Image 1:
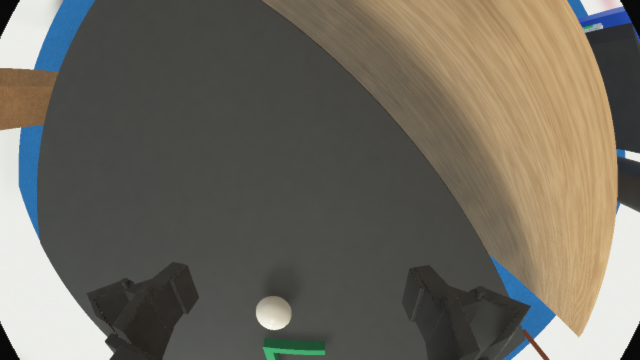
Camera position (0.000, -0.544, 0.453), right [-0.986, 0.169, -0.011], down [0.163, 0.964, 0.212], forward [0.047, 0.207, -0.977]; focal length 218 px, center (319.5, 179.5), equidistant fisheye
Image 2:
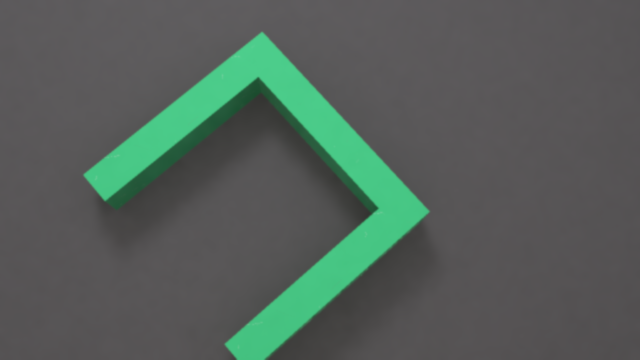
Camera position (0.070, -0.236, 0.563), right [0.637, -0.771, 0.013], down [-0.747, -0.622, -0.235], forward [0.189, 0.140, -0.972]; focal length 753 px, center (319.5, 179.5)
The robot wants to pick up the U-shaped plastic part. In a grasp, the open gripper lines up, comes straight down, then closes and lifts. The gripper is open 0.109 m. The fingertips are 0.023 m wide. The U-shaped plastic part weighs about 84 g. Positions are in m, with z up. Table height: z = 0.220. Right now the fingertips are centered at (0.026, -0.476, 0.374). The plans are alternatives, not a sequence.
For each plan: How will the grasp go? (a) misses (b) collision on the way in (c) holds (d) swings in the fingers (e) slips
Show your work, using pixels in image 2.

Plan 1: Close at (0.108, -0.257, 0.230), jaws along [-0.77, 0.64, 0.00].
Open fingertips: (278, 348) and (522, 302)
Their height above the table: 0.010 m
Way in: a finger hits the U-shaped plastic part at (271, 322).
Answer: b

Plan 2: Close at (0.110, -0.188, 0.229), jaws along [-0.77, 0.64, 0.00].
Open fingertips: (163, 243) and (402, 201)
Their height above the table: 0.009 m
Way in: a finger hits the U-shaped plastic part at (411, 219).
Answer: b
